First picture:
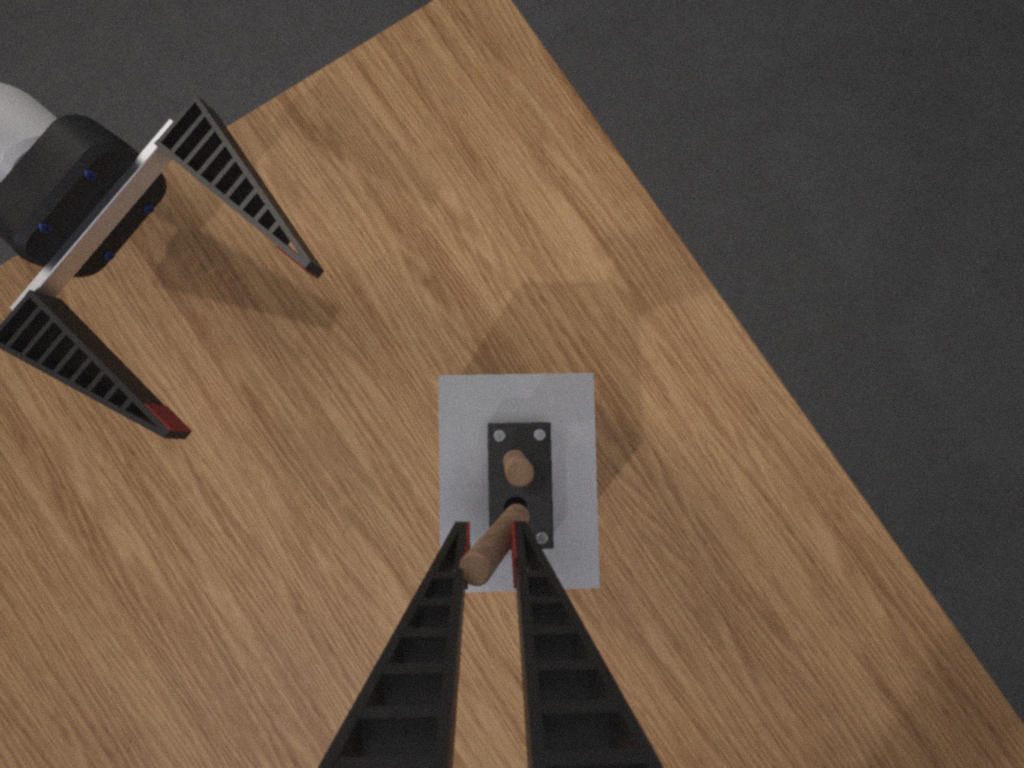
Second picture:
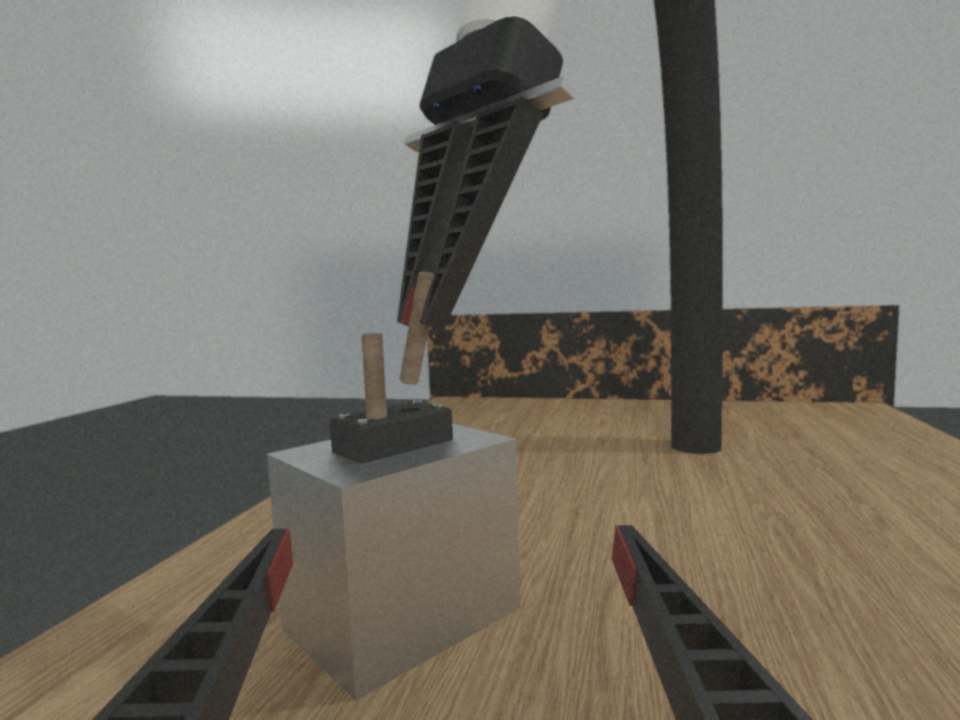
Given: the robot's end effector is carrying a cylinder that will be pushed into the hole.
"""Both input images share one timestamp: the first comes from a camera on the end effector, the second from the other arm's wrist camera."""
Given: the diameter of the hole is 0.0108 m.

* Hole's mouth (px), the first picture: [515, 508]
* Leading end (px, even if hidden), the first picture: [517, 515]
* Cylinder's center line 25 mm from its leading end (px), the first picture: [502, 534]
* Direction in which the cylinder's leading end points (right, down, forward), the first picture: [0.24, -0.02, 0.97]
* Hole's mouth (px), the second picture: [410, 409]
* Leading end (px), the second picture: [408, 381]
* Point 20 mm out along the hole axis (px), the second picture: [408, 372]
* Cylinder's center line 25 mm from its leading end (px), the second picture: [417, 336]
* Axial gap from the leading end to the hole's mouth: 15 mm
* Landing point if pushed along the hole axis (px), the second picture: [410, 409]
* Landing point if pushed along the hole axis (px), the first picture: [515, 508]

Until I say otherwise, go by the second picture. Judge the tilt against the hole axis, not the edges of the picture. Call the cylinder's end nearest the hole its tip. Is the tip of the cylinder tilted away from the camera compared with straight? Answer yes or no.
yes

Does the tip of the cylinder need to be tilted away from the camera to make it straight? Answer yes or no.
no

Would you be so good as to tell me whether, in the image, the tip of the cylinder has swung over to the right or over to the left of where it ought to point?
It has swung 13° over to the left.

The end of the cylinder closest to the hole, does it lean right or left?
It leans left.
